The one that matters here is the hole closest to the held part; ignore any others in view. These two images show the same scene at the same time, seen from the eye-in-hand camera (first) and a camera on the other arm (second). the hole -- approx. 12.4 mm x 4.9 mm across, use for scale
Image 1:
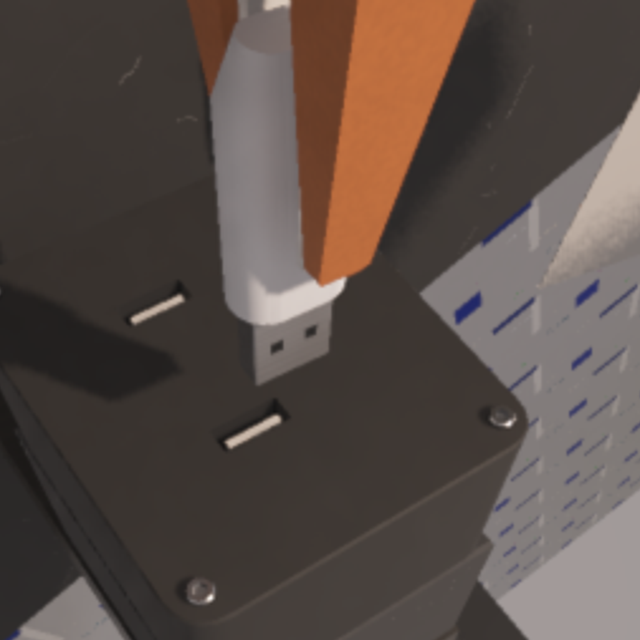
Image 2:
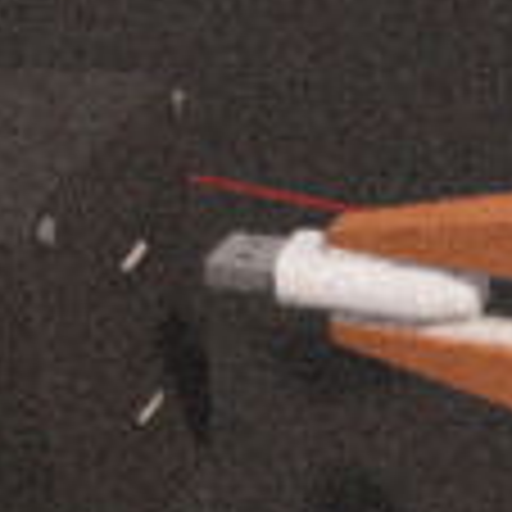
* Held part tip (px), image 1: (284, 359)
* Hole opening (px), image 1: (250, 424)
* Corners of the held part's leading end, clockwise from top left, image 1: (239, 365), (311, 332), (329, 353), (256, 387)
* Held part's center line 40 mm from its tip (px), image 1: (288, 52)
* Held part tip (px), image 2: (218, 259)
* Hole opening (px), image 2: (138, 261)
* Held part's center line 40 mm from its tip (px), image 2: (467, 288)
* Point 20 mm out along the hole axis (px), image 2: (251, 271)
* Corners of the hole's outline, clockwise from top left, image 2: (150, 234), (153, 259), (126, 290), (123, 264)
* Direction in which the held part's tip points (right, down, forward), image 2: [-0.86, -0.10, 0.51]
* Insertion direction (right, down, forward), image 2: [-0.87, -0.06, 0.49]
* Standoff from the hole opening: 15.9 mm
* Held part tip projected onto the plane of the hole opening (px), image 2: (128, 251)
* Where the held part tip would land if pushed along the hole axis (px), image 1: (284, 429)
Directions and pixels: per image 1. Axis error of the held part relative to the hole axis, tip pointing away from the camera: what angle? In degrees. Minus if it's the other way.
-2
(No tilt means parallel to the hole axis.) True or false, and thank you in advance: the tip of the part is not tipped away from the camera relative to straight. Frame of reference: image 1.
True
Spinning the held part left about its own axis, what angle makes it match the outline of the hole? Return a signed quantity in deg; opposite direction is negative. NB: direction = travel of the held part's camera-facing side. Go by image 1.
-1
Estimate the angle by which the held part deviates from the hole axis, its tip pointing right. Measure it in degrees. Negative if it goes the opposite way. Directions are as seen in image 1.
-1
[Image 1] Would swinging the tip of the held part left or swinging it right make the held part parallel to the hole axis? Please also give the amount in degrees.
Right, 1 degree
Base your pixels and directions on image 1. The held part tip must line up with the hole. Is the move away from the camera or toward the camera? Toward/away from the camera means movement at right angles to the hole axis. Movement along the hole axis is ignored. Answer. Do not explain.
Away
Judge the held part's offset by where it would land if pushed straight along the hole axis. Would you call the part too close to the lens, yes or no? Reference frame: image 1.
Yes
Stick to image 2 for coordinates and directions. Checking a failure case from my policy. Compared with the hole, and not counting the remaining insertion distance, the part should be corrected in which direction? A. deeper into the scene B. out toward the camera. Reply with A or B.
A
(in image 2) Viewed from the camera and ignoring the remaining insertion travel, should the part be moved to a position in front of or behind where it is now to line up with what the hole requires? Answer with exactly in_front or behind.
behind
